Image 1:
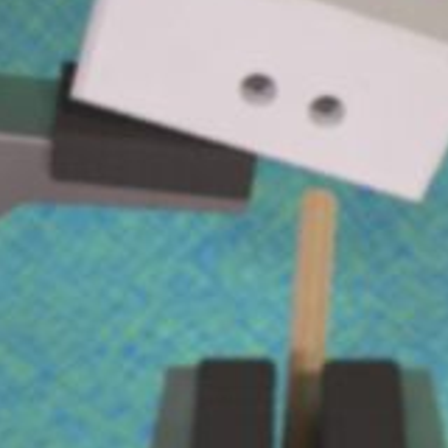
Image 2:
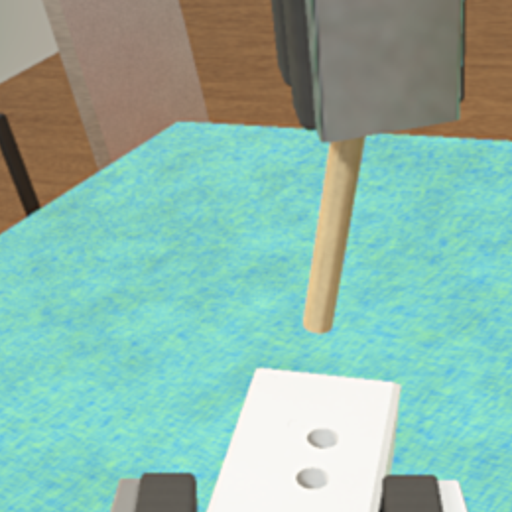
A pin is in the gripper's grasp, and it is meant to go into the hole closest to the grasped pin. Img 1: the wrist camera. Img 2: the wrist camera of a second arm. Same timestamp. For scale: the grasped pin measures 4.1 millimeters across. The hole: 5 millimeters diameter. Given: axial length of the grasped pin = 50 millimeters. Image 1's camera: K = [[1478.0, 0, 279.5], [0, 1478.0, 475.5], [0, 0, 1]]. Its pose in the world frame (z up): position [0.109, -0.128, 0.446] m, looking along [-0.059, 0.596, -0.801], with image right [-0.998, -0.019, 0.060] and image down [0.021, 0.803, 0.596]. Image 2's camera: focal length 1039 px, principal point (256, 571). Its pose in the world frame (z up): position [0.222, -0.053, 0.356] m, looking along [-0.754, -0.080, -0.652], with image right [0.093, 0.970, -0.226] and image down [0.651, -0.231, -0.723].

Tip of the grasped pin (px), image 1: (318, 201)
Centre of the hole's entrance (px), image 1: (326, 111)
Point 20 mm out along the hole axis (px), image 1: (323, 207)
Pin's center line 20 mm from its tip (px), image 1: (309, 326)
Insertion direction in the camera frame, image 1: [0.04, -0.74, 0.67]
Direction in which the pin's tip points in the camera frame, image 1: [0.07, -0.81, 0.58]
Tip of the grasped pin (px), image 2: (317, 324)
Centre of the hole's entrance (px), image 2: (322, 438)
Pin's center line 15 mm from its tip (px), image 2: (334, 224)
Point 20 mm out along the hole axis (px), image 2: (327, 324)
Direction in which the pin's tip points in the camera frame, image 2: [-0.09, 0.67, 0.73]
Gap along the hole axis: 20.6 mm
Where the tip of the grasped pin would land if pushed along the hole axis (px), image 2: (314, 441)
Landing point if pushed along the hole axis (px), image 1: (322, 102)
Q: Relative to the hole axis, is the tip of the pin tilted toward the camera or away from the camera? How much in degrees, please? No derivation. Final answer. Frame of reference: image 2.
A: Away, 1°
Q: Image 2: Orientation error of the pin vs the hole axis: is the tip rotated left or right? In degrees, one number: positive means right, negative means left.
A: -6
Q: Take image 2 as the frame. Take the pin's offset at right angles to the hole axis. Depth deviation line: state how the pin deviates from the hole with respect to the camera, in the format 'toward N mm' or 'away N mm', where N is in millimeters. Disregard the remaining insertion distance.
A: toward 0.9 mm
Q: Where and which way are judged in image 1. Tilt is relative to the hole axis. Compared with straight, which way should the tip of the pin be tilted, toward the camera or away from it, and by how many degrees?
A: Away from the camera, 6°
